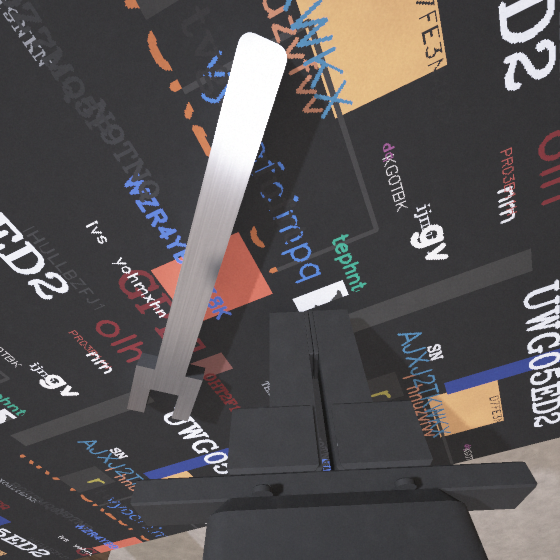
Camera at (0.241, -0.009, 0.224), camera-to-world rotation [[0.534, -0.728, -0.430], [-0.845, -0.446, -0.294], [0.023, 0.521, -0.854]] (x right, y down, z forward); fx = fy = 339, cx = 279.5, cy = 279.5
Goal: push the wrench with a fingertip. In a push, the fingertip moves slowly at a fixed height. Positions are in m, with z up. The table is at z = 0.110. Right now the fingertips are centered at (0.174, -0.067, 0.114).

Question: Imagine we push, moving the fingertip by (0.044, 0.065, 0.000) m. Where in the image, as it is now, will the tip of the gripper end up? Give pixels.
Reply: (213, 137)

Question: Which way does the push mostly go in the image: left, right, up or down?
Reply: up

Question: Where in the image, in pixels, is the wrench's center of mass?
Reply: (193, 294)

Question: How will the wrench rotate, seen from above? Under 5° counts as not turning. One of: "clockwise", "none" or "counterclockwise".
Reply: counterclockwise
